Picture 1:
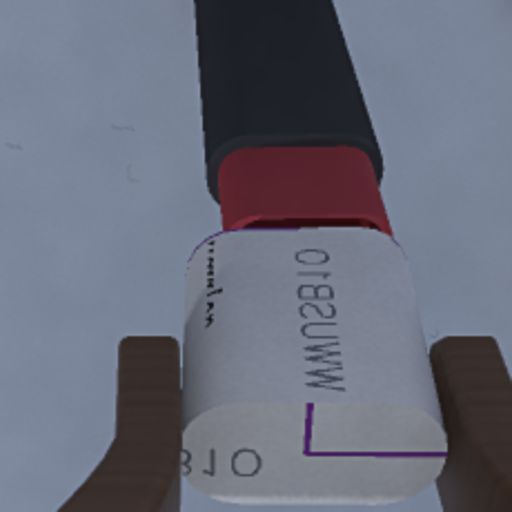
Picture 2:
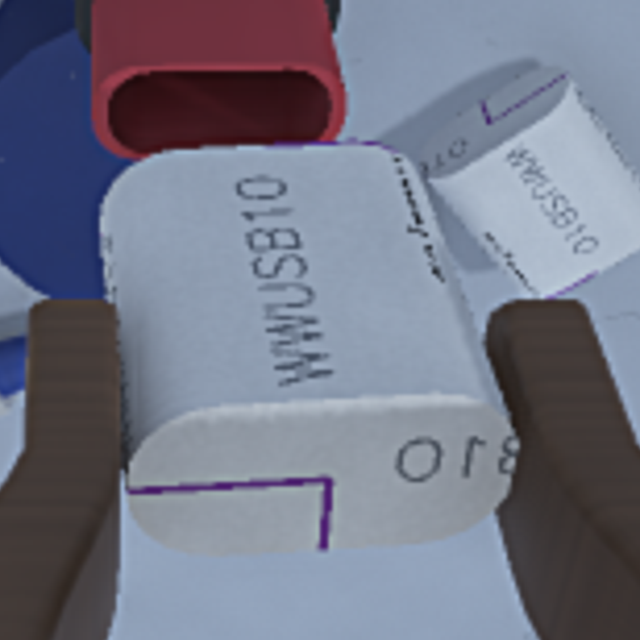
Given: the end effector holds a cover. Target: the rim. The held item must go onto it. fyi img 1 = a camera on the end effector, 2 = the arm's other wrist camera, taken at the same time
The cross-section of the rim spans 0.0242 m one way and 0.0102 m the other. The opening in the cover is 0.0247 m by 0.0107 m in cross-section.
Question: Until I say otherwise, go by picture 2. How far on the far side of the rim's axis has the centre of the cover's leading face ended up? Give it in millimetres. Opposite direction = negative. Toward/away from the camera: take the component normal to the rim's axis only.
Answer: 3.7
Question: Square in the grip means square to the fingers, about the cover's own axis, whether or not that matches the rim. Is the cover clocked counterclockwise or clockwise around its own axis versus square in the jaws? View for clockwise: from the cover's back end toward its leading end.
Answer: Counterclockwise
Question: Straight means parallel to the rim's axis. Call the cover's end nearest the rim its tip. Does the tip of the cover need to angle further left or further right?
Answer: Further right
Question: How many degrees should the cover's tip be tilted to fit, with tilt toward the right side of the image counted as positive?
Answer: 3°
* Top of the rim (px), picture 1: (308, 245)
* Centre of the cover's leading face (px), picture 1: (296, 276)
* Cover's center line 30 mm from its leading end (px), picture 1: (308, 425)
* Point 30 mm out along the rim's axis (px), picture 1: (333, 376)
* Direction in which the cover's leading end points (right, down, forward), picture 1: [0.05, -0.66, 0.75]
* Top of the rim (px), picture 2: (219, 112)
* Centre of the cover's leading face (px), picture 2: (261, 216)
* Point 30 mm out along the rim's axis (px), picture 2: (242, 303)
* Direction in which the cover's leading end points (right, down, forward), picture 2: [-0.05, -0.66, 0.75]
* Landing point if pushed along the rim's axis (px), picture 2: (250, 142)
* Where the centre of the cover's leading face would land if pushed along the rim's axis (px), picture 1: (287, 226)
